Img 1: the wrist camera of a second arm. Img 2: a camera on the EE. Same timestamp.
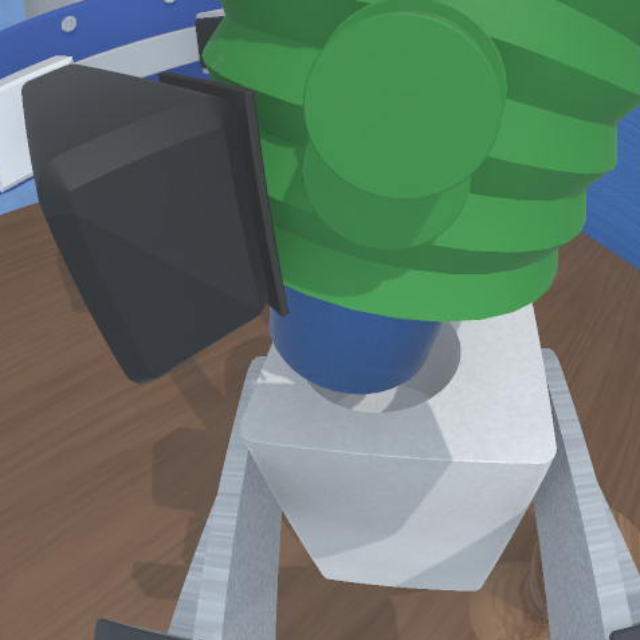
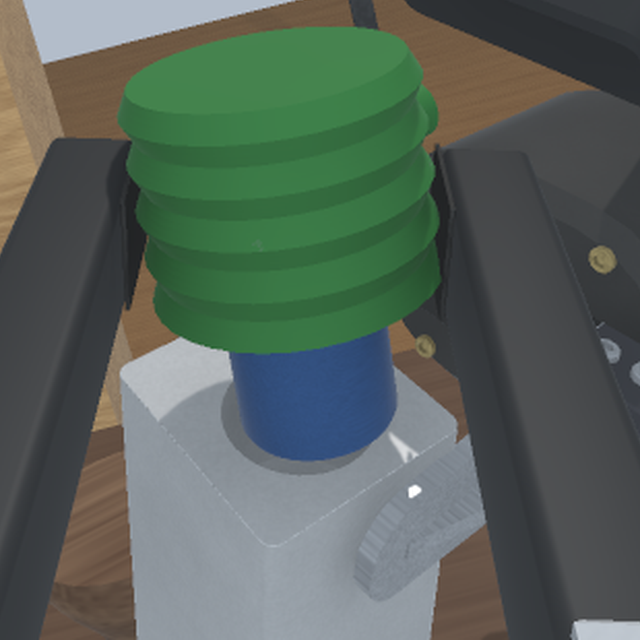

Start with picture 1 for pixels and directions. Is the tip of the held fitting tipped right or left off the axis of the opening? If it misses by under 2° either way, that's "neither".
Left
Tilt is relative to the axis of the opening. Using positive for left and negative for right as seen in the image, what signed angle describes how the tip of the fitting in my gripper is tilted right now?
14.8°
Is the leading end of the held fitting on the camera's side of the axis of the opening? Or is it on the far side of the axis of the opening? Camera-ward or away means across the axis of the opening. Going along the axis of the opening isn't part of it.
Far side
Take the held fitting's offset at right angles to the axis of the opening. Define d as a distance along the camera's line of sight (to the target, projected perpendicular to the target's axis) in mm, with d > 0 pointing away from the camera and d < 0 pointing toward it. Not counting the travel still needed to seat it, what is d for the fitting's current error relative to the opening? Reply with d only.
0.6
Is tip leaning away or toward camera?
away
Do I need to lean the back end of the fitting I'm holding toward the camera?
No.
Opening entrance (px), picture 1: (379, 347)
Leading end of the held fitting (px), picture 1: (349, 331)
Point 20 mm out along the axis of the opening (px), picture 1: (373, 233)
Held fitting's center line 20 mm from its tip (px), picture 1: (379, 216)
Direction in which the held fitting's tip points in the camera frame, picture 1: [-0.26, 0.71, 0.66]
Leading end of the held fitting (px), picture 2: (319, 412)
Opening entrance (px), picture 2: (299, 411)
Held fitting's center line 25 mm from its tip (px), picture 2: (296, 264)
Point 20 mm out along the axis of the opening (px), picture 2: (303, 311)
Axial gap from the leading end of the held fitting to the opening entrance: 3.1 mm
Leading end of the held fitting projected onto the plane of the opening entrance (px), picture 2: (319, 427)
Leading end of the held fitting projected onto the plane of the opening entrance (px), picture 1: (351, 346)
